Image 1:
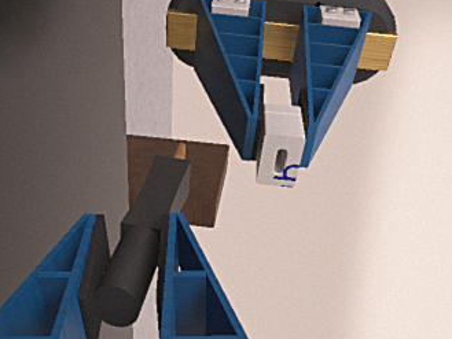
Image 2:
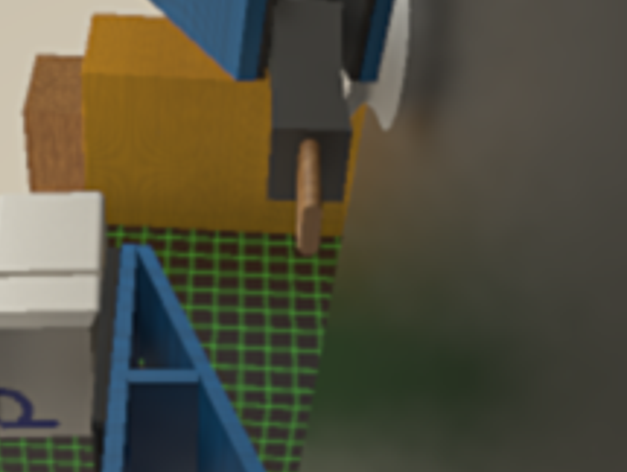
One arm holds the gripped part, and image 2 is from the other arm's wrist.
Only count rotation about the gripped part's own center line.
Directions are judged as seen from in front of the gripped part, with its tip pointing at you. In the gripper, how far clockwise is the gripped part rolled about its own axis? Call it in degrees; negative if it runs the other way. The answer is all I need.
-5
